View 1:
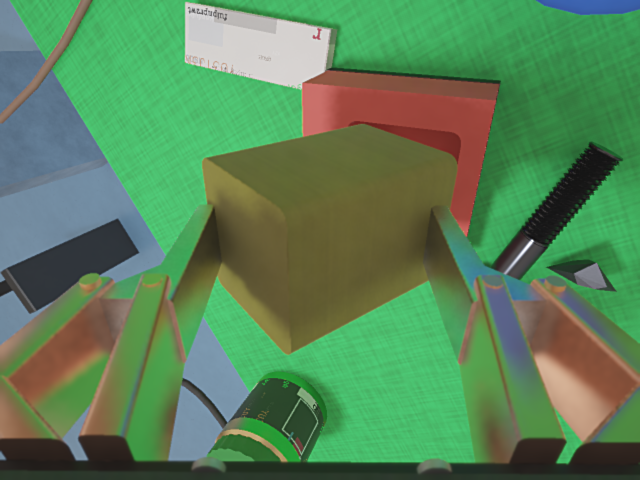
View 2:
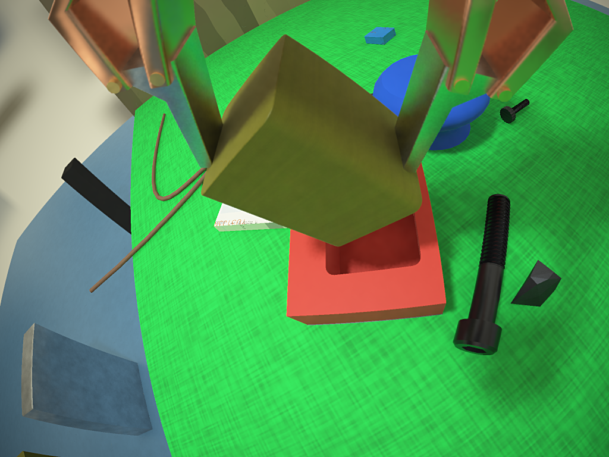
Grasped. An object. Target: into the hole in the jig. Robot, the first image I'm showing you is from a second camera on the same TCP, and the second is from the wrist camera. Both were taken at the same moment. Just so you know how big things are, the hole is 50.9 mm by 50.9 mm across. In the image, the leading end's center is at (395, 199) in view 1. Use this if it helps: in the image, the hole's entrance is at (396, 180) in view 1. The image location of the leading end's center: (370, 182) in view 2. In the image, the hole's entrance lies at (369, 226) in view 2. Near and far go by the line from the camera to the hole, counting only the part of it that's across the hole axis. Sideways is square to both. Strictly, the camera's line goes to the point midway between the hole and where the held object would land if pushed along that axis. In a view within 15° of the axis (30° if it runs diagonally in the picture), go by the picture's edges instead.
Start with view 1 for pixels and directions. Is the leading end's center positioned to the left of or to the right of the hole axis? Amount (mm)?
3.9 mm right
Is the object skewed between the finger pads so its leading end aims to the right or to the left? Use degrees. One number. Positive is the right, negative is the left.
52
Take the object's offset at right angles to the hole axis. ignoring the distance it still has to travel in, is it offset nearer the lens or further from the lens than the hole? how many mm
nearer the lens, 8.1 mm
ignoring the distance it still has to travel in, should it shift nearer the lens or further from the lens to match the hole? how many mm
further from the lens, 8.1 mm
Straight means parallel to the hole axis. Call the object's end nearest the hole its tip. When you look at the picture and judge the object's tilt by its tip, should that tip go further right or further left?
The tip should go further left.
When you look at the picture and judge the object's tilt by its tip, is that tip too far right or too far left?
The tip is too far right.
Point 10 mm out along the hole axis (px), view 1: (391, 188)
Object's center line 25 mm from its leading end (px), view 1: (347, 217)
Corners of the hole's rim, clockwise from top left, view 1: (346, 119), (463, 133), (444, 238), (343, 218)
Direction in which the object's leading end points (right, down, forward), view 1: [0.80, -0.30, 0.52]
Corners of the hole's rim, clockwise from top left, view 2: (325, 195), (408, 180), (422, 264), (325, 275)
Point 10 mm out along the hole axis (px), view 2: (366, 218)
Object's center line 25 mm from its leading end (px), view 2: (329, 159)
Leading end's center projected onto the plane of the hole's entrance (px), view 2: (380, 215)
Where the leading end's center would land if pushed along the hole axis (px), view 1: (412, 170)
